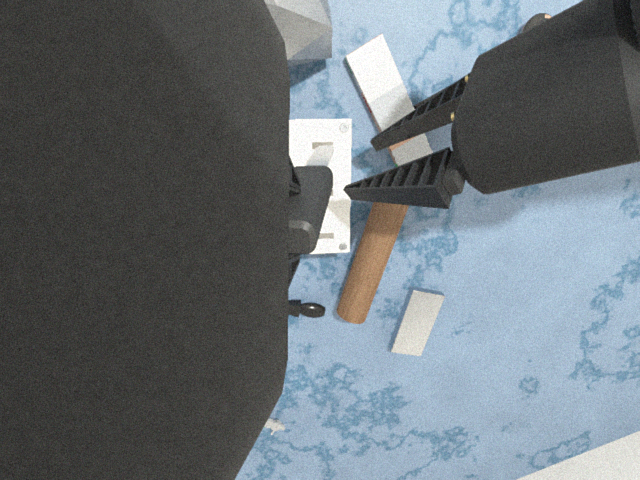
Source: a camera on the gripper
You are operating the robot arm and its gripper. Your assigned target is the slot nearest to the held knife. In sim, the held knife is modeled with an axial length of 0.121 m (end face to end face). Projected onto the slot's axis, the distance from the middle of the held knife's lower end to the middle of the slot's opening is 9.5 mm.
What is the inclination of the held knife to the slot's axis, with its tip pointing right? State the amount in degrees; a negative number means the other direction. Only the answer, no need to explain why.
13

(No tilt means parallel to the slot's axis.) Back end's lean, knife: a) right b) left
b

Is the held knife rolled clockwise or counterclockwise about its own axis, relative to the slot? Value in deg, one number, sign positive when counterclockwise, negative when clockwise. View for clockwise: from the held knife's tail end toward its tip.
3

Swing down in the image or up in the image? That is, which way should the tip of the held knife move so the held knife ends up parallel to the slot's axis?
down

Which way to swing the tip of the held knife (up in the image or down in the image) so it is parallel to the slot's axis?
down

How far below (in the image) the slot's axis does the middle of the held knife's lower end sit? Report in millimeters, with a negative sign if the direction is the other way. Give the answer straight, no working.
0

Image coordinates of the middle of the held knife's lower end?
[326, 146]

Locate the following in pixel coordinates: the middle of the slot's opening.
[322, 145]

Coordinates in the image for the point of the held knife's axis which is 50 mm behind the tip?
[314, 172]

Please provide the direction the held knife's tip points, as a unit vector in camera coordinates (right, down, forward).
[0.13, -0.53, 0.84]

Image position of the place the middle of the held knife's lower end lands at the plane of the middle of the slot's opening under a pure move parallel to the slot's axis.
[324, 145]

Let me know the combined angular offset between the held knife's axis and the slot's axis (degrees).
18 deg
